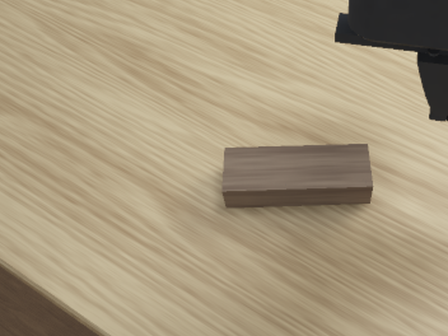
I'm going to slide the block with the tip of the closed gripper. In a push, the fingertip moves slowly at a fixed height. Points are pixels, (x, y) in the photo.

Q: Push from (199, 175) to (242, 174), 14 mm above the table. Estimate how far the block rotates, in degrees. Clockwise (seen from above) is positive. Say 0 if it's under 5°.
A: 0
